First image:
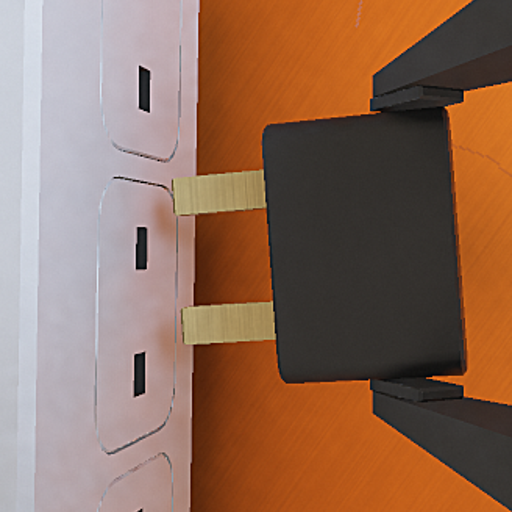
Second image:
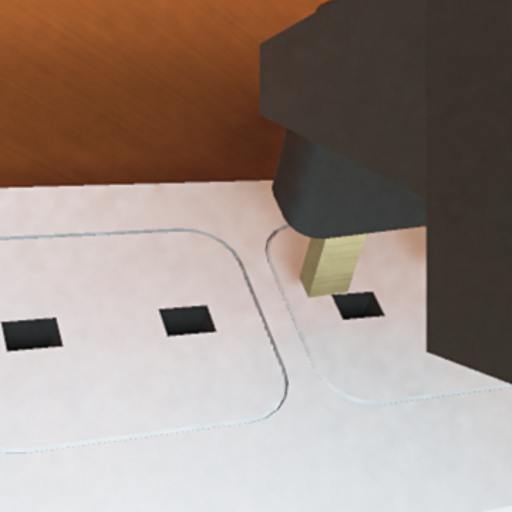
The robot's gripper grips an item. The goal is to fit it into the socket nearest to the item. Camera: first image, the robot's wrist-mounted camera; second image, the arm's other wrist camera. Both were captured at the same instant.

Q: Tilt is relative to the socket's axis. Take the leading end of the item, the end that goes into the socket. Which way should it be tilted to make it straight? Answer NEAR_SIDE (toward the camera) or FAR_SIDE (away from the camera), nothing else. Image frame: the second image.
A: NEAR_SIDE
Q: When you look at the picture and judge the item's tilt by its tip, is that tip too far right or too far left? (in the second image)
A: The tip is too far right.
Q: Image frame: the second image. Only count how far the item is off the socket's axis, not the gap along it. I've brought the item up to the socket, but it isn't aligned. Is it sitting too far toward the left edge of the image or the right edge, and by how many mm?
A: The left edge, 5.6 mm
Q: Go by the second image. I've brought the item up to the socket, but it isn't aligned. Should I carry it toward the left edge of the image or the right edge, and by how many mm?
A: The right edge, 5.6 mm
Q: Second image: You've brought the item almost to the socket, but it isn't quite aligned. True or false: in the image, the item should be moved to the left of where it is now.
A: False
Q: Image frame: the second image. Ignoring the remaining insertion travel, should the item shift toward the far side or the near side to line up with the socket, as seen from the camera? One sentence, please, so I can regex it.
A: It should shift toward the far side.
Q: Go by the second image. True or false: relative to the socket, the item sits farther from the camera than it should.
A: False
